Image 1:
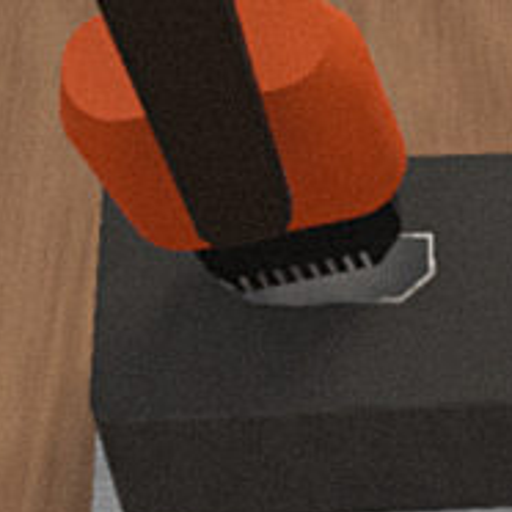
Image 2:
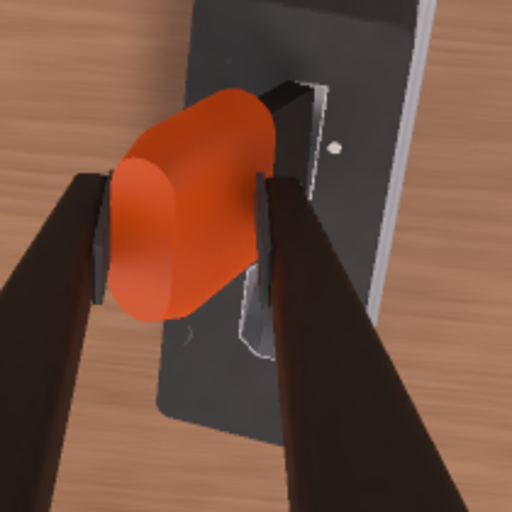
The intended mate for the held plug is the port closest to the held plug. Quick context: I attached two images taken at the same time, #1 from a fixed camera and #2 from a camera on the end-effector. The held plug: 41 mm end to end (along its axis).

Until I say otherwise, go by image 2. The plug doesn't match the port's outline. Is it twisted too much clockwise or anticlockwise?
anticlockwise

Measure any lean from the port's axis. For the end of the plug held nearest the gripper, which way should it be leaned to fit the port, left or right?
right

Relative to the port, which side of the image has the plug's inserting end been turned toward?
Right

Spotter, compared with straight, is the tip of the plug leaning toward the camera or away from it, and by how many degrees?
Away from the camera, 5.1°

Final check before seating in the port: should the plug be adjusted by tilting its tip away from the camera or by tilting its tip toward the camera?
It should be adjusted by tilting its tip 5.1° toward the camera.

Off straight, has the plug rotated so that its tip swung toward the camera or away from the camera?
Away from the camera

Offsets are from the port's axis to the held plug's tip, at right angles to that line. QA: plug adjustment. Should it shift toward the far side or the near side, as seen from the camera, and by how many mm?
Far side, 1.9 mm
